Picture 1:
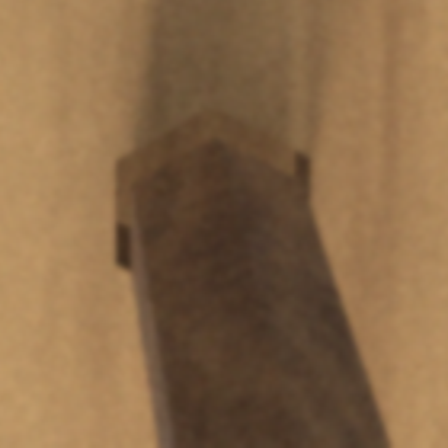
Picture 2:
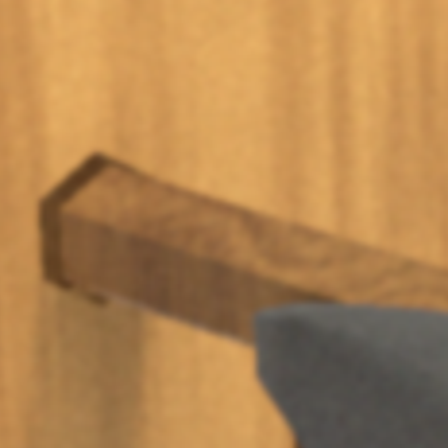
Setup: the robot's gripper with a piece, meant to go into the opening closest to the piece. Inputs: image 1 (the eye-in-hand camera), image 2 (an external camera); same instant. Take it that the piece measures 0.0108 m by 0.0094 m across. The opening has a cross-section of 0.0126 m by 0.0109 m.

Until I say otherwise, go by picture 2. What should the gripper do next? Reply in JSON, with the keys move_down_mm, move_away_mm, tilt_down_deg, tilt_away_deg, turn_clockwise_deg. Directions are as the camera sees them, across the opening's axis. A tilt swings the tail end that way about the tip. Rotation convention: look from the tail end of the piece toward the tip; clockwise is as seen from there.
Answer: {"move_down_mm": 0.0, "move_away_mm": 0.0, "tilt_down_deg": 0, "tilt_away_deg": 0, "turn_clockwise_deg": 0}
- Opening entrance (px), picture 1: [212, 211]
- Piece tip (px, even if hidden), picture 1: [214, 222]
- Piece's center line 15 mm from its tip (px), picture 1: [250, 369]
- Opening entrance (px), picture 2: [99, 229]
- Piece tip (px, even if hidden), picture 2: [109, 232]
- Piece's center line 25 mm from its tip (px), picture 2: [286, 290]
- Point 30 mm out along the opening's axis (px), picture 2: [313, 299]
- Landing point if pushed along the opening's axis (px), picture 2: [99, 229]
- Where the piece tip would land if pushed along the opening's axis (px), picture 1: [212, 211]
